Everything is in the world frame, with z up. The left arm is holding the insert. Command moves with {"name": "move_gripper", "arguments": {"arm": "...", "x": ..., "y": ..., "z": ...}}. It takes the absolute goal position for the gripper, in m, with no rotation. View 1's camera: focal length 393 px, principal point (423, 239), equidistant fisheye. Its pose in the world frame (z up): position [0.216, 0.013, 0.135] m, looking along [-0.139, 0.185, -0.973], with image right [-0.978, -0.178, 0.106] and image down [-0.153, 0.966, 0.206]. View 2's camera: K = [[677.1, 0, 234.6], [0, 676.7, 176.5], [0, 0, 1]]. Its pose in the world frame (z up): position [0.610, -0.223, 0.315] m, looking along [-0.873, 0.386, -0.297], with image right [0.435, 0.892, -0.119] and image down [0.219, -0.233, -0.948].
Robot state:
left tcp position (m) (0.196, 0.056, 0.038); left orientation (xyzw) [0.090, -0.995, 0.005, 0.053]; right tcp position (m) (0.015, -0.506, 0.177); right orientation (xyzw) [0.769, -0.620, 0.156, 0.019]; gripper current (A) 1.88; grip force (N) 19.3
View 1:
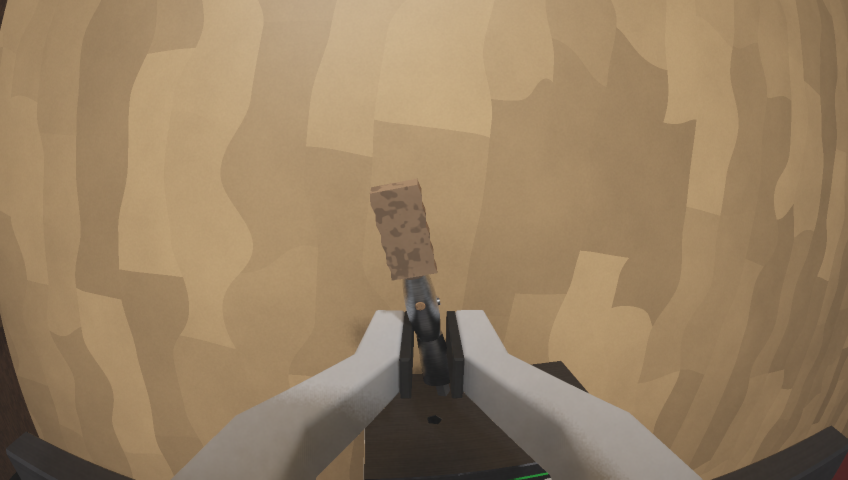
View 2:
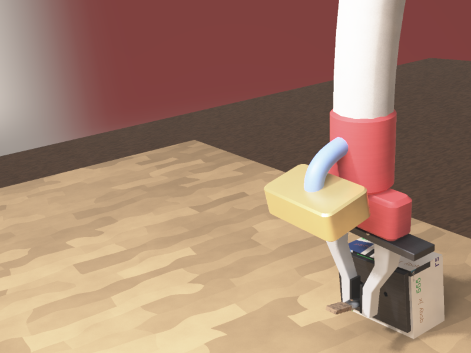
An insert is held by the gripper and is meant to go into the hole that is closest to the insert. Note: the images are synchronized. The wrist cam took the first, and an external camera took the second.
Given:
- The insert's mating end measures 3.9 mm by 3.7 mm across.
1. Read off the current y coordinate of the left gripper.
0.056 m
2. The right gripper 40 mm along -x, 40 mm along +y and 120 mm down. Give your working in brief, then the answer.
Now at (0.015, -0.506, 0.177)
Move by (-0.040, 0.040, -0.120)
x: 0.015 - 0.040 = -0.025
y: -0.506 + 0.040 = -0.466
z: 0.177 - 0.120 = 0.057
Answer: {"name": "move_gripper", "arguments": {"arm": "right", "x": -0.025, "y": -0.466, "z": 0.057}}
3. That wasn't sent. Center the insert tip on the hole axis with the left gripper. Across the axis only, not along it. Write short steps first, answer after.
Now at (0.196, 0.056, 0.038)
Move by (0.003, 0.000, 0.000)
x: 0.196 + 0.003 = 0.199
y: 0.056 + 0.000 = 0.056
z: 0.038 + 0.000 = 0.038
Answer: {"name": "move_gripper", "arguments": {"arm": "left", "x": 0.199, "y": 0.056, "z": 0.038}}
